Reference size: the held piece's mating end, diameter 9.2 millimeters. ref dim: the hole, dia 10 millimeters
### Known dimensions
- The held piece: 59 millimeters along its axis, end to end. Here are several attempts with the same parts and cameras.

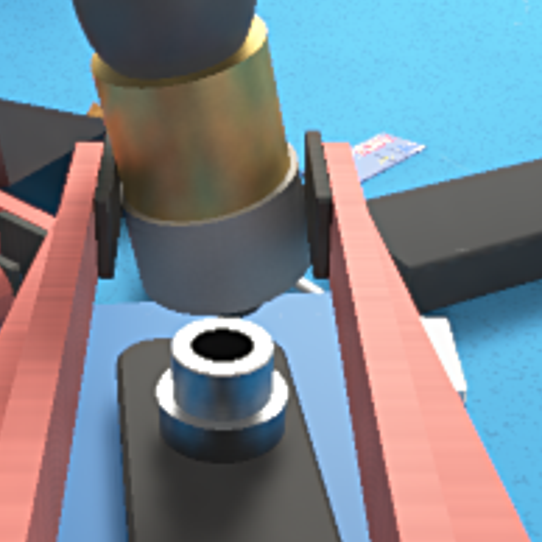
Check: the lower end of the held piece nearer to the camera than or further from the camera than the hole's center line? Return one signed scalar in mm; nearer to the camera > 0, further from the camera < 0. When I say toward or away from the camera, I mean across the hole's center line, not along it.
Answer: 0.0
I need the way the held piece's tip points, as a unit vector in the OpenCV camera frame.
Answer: [0.19, 0.84, 0.50]

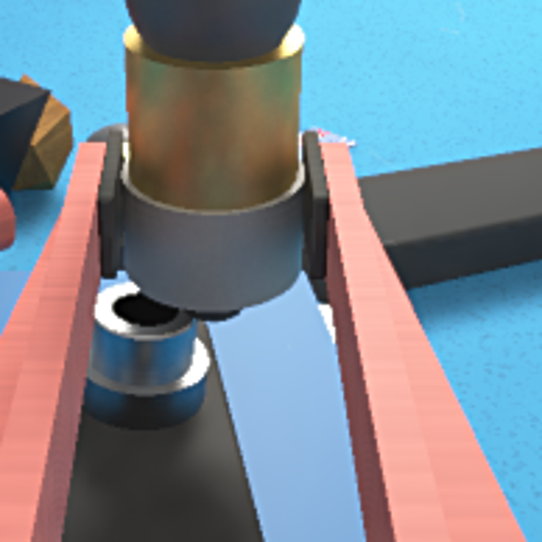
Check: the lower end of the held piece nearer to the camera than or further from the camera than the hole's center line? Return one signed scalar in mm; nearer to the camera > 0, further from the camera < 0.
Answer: -1.4
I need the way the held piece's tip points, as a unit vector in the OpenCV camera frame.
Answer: [0.00, 0.89, 0.46]

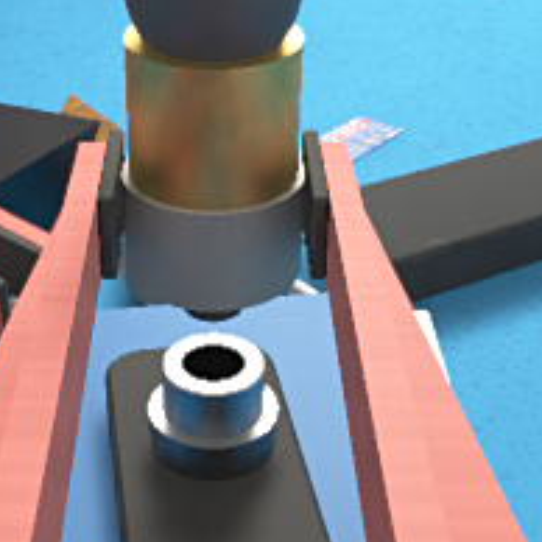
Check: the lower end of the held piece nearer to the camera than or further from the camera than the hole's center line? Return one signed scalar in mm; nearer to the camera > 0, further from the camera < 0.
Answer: 0.0
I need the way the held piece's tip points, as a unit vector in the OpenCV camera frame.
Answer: [0.00, 0.89, 0.46]

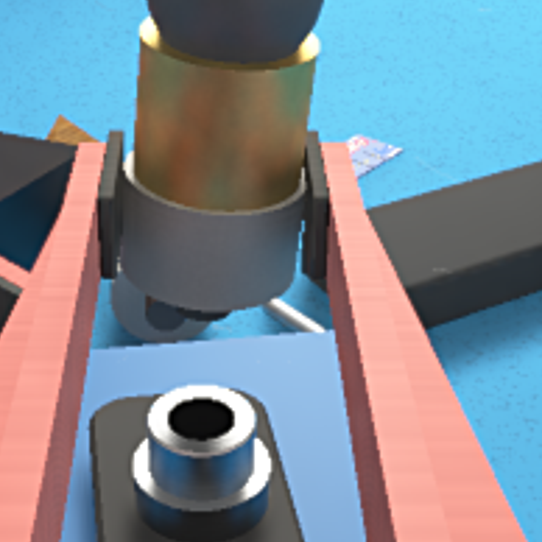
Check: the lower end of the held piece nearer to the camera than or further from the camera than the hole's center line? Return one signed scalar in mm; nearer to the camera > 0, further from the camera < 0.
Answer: -12.2
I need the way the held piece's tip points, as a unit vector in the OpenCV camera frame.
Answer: [-0.09, 0.89, 0.45]

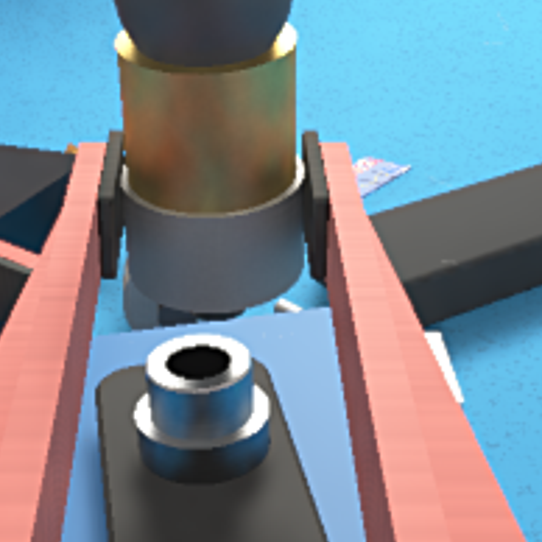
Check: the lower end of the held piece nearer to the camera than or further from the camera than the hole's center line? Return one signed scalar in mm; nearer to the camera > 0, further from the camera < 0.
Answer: -4.9
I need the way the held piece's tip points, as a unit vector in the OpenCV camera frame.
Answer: [0.04, 0.88, 0.48]

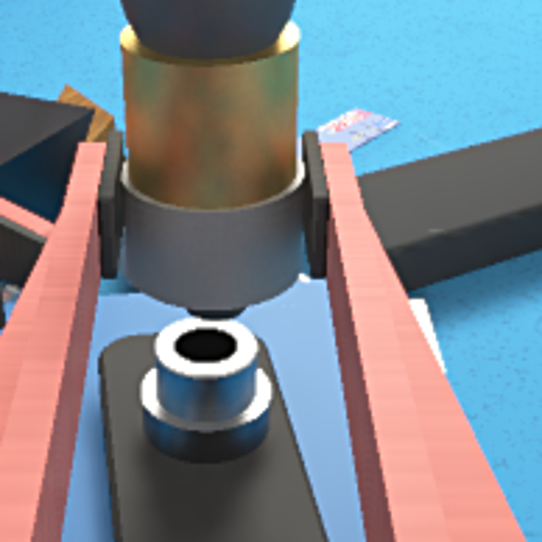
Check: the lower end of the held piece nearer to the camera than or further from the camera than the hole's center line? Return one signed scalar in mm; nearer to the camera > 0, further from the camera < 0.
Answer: 0.7
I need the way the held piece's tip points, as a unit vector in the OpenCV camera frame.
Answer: [0.02, 0.90, 0.44]

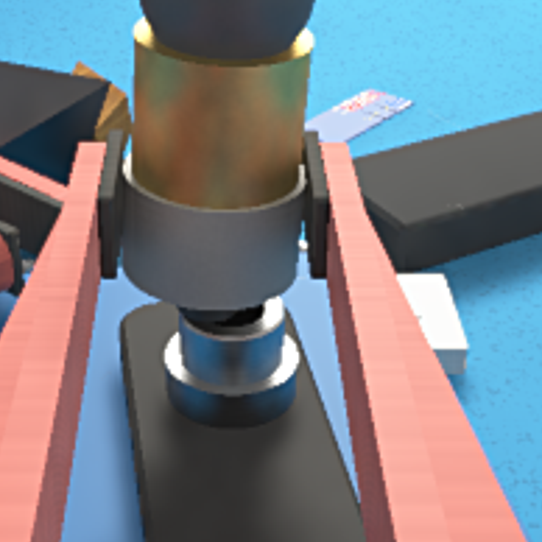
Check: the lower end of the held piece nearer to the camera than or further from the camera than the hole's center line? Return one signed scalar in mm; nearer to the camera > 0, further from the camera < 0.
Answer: 0.0
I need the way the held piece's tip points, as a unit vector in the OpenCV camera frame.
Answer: [-0.06, 0.90, 0.44]
